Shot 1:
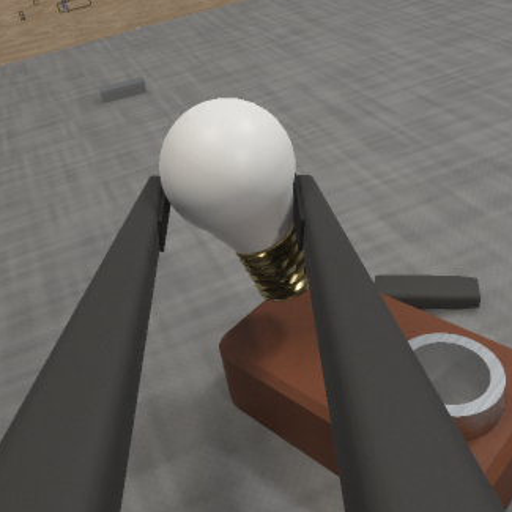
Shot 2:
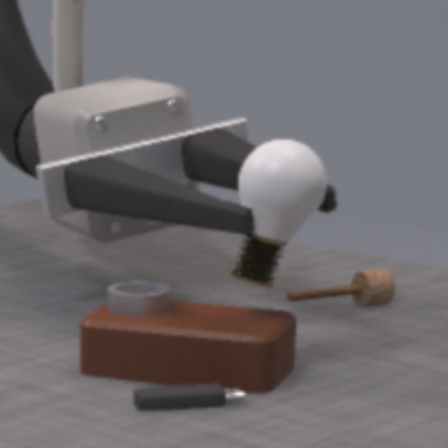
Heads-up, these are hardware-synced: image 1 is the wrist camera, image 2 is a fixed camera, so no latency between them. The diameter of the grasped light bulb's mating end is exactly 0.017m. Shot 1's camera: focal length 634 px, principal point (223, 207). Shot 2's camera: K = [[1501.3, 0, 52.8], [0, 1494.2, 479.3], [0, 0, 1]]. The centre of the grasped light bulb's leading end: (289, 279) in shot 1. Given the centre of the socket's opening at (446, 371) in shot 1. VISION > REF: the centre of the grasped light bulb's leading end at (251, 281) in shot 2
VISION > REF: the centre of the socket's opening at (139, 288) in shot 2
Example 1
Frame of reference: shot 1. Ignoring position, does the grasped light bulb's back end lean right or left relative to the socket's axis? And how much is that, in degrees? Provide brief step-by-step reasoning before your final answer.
Leading end at (289, 279)
50 mm back along its center line: (199, 116)
If it were straight, that would be at (264, 98)
The difference has a component of 66.0 px left
At about 4.55 px/mm, that's 66.0 / 4.55 = 14.5 mm
Its back end leans asin(14.5 / 50) = 17° that way, so its leading end points right
Answer: 17° left

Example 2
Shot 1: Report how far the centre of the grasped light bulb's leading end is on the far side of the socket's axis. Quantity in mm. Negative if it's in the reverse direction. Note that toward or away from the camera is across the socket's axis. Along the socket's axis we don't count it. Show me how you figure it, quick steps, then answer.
Shot 1: leading end at (289, 279), socket at (446, 371)
Shot 2: leading end at (251, 281), socket at (139, 288)
Let g be the gap along the axis, d the offset away from shot 1's camera, and s the offset to the right in shot 1
s ≈ -34.5 mm
In shot 1 it looks 18.5 mm out along the axis: 0.68 g + 0.72 d + 0.12 s = 18.5
In shot 2 it looks 2.7 mm out along the axis: 0.97 g - 0.22 d - 0.07 s = 2.7
Solving: g = 6.1 mm, d = 25.7 mm
Answer: 25.7

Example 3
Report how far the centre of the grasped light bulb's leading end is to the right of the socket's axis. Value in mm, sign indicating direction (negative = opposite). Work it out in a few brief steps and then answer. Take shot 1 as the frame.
Leading end at (289, 279), socket at (446, 371)
Gap along the axis ≈ 6.0 mm
Pushed straight in, it lands at (291, 297)
Its miss has a component of 148.0 px left
Scale that way ≈ 4.29 px/mm
Offset = 148.0 / 4.29 = 34.5 mm
Answer: -34.5

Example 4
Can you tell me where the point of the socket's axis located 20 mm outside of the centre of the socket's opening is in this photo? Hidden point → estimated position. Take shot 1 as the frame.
(448, 301)

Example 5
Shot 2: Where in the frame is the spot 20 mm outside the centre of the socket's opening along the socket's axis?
(139, 235)

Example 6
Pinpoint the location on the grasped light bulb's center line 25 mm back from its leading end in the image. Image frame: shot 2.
(272, 214)

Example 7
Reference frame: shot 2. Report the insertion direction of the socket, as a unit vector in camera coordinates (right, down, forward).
[0.01, 0.94, 0.35]

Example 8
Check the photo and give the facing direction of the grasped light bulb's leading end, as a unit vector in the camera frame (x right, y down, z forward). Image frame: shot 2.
[-0.27, 0.93, 0.25]

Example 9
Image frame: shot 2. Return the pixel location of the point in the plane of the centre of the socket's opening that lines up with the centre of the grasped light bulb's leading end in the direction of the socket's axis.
(251, 297)

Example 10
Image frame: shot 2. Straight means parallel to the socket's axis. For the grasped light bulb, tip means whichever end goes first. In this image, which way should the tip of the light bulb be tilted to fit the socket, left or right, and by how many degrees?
Right, 15 degrees

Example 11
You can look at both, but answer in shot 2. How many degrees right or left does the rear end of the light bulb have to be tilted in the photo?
15° left.
